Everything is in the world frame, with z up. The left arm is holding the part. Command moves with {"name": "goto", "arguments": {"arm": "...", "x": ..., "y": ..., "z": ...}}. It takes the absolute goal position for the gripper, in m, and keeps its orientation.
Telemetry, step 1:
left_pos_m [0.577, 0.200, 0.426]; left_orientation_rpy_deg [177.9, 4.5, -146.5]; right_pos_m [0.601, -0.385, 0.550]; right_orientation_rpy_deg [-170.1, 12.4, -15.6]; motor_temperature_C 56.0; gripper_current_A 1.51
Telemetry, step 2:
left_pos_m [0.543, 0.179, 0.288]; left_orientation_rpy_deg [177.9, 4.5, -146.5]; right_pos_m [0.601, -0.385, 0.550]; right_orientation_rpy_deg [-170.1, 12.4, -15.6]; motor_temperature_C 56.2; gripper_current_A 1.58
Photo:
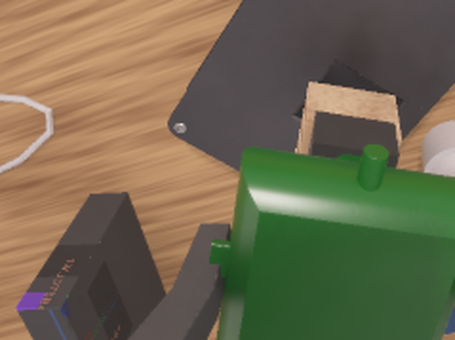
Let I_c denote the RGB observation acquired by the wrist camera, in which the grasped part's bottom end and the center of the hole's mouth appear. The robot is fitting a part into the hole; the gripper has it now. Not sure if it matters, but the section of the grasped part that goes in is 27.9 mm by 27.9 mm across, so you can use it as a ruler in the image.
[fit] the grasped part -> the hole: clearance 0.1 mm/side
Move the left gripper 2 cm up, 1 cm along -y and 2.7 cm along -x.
{"name": "goto", "arguments": {"arm": "left", "x": 0.516, "y": 0.169, "z": 0.308}}
